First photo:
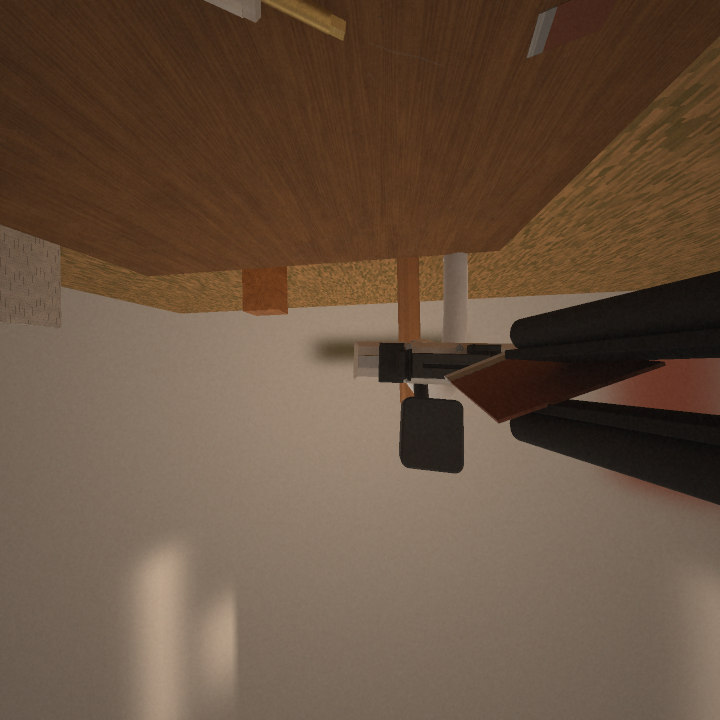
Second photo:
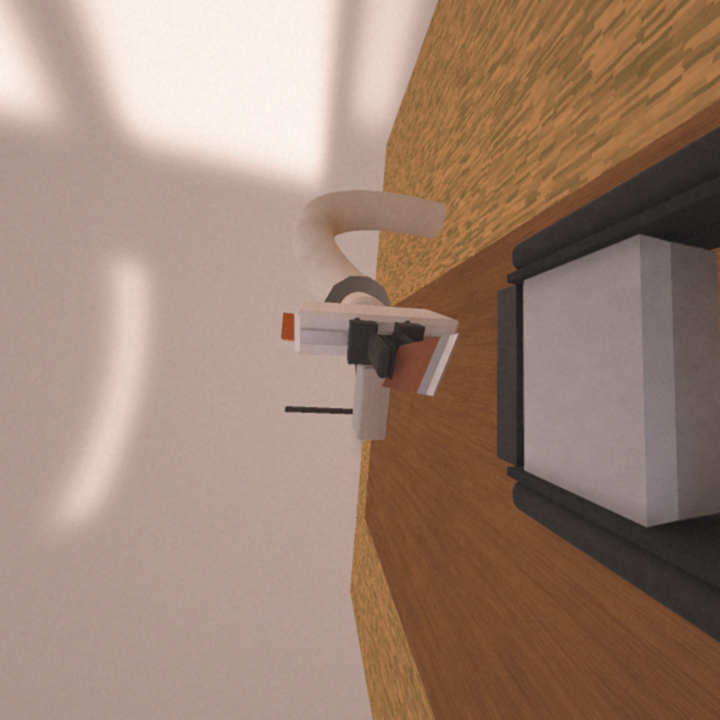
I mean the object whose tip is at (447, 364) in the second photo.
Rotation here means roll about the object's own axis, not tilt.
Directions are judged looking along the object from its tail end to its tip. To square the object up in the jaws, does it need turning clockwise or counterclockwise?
clockwise
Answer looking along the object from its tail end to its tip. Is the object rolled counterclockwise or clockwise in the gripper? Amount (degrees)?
counterclockwise, 25°
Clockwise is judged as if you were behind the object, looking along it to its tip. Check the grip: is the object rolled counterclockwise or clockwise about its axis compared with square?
counterclockwise
